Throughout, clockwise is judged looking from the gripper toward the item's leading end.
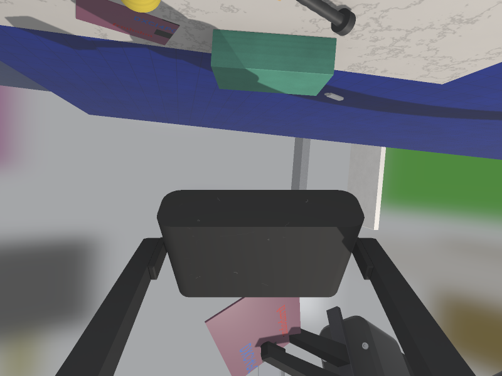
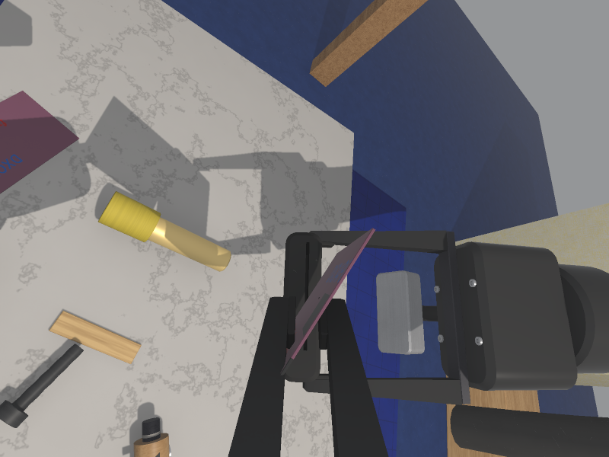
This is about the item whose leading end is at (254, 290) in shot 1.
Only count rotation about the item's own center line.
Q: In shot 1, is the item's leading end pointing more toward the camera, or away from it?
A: toward

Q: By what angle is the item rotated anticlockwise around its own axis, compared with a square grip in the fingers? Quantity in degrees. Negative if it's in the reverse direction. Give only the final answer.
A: -32

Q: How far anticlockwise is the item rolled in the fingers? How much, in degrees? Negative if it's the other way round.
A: -32
